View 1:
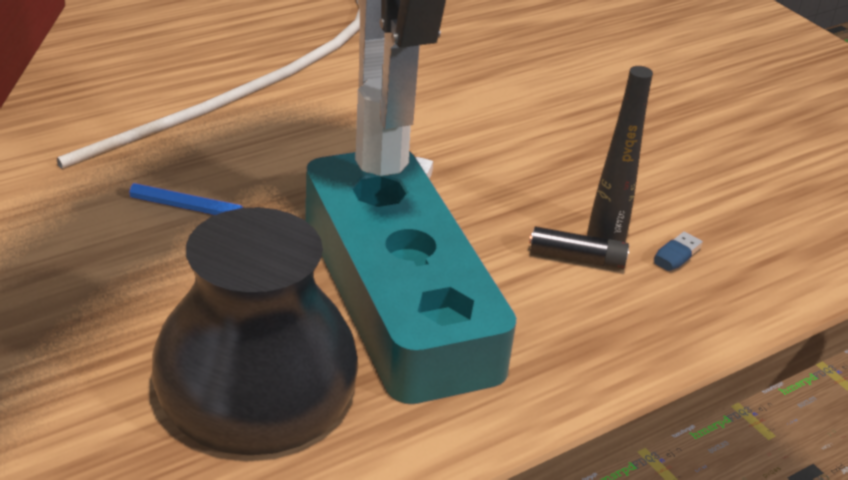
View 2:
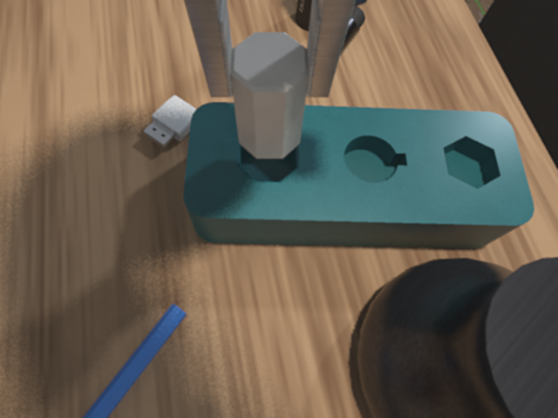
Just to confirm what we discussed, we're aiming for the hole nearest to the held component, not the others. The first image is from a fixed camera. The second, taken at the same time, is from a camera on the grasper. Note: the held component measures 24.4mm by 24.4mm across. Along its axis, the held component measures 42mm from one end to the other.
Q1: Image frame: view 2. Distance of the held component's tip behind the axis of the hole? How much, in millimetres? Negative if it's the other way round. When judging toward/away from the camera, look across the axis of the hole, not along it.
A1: 0
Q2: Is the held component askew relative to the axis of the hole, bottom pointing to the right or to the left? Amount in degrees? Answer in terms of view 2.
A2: 2.6° right
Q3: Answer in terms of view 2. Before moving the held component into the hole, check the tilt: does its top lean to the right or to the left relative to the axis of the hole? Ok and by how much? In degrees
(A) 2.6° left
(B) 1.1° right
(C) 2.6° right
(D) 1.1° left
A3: A
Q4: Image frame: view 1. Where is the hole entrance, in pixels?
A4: (379, 189)
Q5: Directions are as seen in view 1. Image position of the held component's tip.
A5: (381, 163)
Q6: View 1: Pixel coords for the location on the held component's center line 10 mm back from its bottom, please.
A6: (382, 146)
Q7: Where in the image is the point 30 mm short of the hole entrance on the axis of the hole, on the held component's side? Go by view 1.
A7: (382, 140)
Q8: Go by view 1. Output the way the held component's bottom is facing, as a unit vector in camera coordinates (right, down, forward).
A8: [-0.06, 0.82, 0.57]
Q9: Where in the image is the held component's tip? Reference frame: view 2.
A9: (269, 134)
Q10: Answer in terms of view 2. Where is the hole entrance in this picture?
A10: (268, 155)
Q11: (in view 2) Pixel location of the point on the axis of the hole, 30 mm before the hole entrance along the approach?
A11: (271, 114)
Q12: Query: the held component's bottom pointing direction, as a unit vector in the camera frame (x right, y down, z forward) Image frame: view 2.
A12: [0.00, 0.39, 0.92]
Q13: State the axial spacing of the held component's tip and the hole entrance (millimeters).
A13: 16
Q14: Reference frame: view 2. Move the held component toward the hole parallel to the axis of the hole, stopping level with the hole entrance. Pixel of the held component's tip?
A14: (267, 154)
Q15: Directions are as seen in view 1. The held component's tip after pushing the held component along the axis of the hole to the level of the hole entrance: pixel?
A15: (380, 189)
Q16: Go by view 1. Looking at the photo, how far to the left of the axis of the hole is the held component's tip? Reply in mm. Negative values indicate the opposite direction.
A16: 0
